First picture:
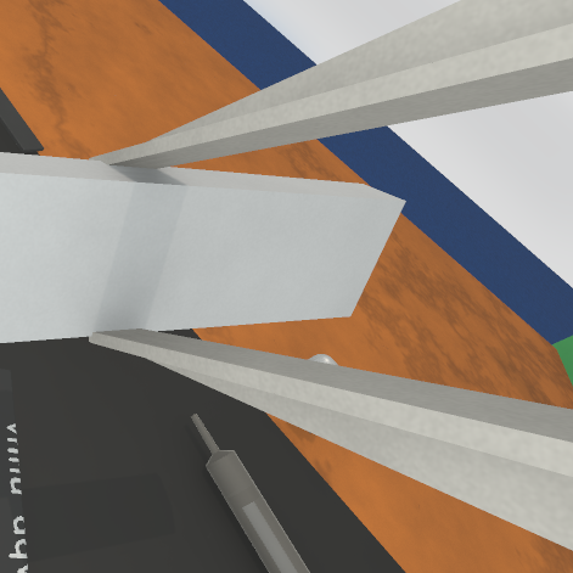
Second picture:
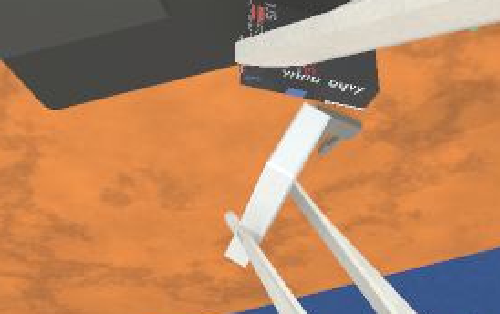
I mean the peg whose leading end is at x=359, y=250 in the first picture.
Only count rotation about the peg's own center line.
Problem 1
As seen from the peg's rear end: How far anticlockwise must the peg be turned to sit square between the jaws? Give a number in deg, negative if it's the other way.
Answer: 25.8

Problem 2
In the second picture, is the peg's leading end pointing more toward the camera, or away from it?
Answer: Toward

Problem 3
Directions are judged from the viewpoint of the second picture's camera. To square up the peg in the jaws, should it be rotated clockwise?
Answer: Yes

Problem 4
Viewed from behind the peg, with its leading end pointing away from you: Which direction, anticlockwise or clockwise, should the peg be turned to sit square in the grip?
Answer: Anticlockwise
